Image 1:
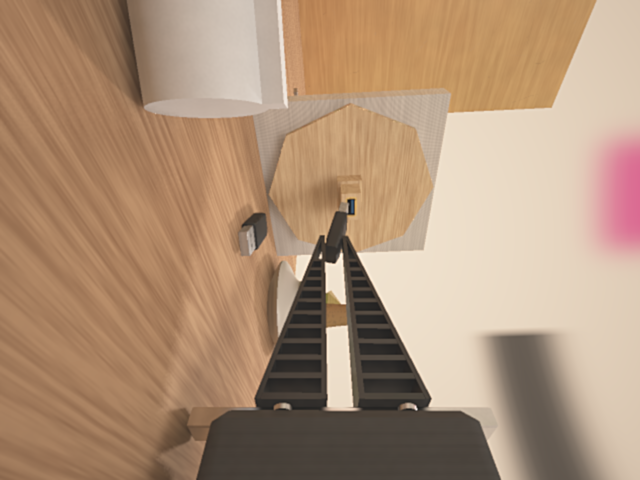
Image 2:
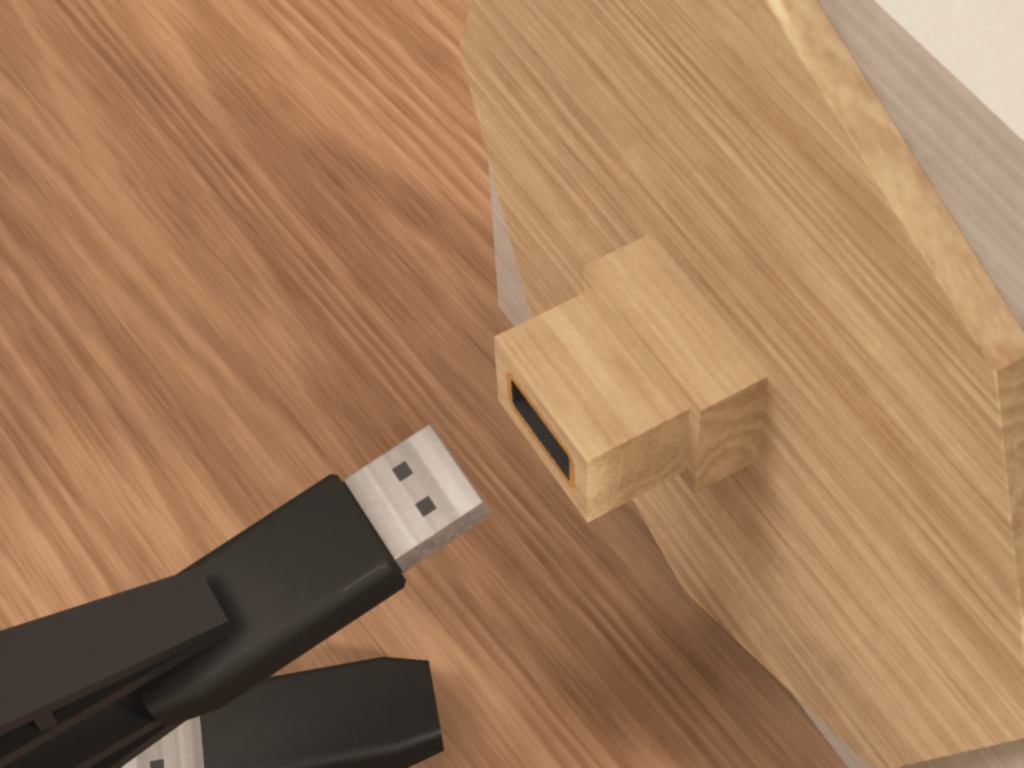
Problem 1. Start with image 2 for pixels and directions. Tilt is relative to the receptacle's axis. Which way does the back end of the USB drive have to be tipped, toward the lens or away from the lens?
Toward the lens
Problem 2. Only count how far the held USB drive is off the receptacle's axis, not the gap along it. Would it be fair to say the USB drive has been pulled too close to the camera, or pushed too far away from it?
pushed
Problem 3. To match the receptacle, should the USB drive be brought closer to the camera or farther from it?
Closer
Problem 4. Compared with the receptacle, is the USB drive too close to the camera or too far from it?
Too far
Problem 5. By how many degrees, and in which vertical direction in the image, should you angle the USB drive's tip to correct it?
6° down
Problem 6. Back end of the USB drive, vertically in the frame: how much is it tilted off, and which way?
6°, down
